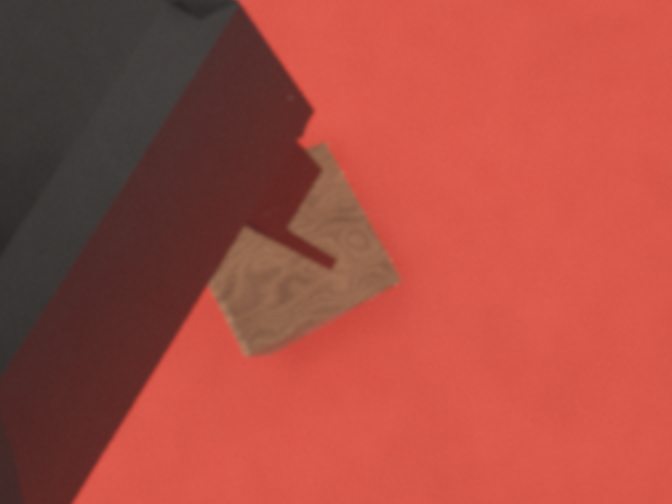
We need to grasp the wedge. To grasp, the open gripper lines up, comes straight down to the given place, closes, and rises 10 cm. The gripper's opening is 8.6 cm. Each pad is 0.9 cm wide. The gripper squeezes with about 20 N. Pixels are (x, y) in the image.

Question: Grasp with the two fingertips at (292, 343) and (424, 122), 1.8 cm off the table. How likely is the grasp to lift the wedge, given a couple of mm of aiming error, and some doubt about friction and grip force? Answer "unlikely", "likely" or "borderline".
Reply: unlikely
